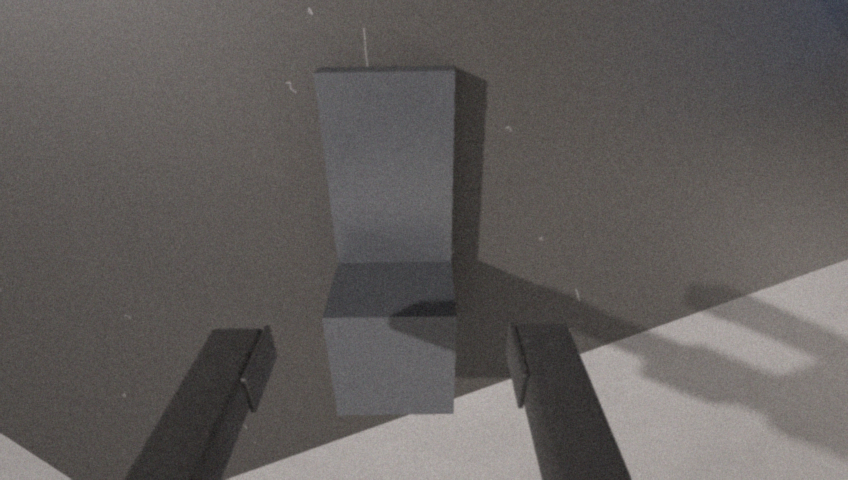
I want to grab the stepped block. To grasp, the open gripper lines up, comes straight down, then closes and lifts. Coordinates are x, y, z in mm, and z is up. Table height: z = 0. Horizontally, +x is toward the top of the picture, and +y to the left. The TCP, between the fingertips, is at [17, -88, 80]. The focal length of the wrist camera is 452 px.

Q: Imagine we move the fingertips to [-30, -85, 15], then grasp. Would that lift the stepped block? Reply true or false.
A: true
